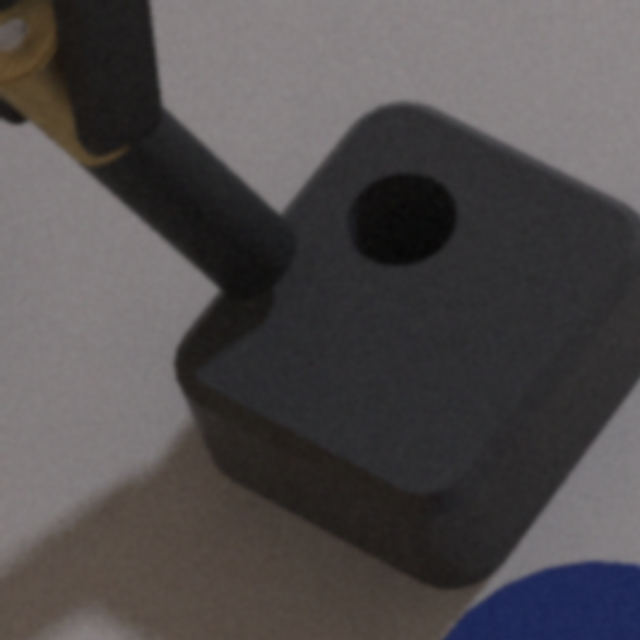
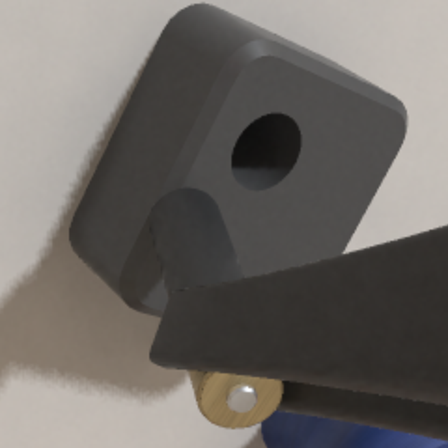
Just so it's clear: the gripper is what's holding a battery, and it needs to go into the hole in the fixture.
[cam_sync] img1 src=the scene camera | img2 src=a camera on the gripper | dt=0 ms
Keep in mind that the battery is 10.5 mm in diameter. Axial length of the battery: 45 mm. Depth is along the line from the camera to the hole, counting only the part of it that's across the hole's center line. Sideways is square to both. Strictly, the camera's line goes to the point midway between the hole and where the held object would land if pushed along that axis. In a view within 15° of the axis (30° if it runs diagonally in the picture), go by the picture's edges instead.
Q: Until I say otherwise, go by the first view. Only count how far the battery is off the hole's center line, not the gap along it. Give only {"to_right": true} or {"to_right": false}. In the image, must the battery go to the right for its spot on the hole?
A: {"to_right": true}
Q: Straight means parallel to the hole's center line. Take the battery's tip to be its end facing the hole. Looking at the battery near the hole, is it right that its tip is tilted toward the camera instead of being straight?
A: Yes
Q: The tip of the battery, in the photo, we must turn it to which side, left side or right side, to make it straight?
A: left
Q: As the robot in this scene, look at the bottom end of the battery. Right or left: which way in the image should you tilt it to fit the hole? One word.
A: left
